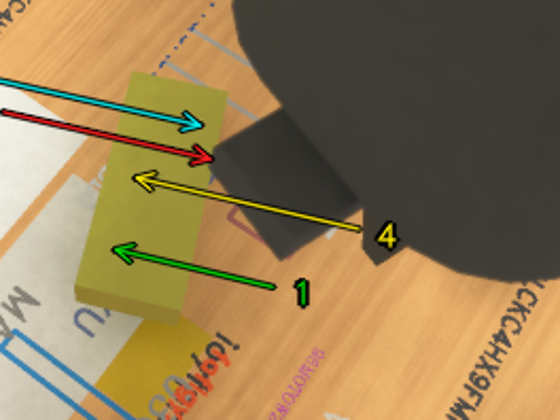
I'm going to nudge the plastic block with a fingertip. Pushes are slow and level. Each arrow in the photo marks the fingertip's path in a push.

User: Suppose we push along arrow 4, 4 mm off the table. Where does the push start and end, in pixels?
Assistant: From (359, 229) to (136, 177)

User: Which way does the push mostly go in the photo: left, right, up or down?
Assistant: left

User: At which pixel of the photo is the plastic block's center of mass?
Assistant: (153, 194)

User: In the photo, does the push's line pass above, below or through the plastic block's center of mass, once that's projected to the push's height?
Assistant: Above it

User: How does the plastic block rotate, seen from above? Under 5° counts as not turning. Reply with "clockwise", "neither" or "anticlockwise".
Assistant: anticlockwise
